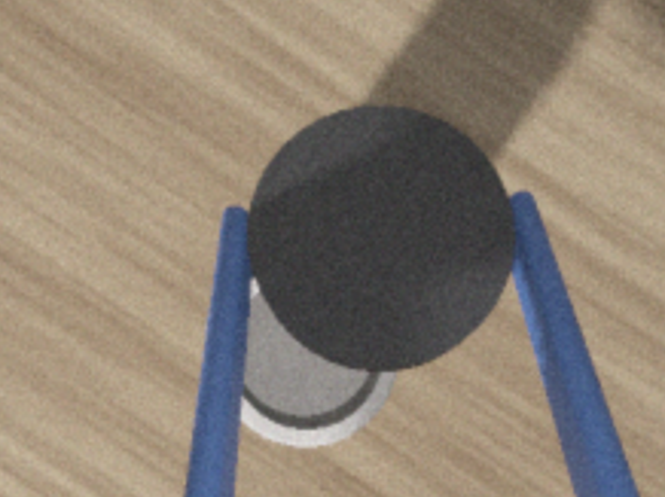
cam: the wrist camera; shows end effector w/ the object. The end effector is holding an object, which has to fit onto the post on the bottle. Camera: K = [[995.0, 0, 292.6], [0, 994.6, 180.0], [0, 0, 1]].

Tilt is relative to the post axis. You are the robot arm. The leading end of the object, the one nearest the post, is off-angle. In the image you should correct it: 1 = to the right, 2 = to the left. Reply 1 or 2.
2
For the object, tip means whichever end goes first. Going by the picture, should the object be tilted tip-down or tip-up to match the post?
tip-up
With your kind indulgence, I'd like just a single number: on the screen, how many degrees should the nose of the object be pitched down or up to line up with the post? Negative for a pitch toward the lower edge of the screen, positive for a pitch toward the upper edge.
+10.4°
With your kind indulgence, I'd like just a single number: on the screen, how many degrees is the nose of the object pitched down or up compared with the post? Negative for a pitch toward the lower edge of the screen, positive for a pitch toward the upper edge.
-10.4°
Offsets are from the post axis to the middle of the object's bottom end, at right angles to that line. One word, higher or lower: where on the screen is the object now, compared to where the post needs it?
higher
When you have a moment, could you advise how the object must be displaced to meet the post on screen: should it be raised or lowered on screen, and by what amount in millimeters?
Lowered, 19 mm
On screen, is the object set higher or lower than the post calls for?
higher
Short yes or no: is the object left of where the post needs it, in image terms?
No
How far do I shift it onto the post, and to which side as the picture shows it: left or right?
10 mm to the left
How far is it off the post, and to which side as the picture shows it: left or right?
10 mm to the right
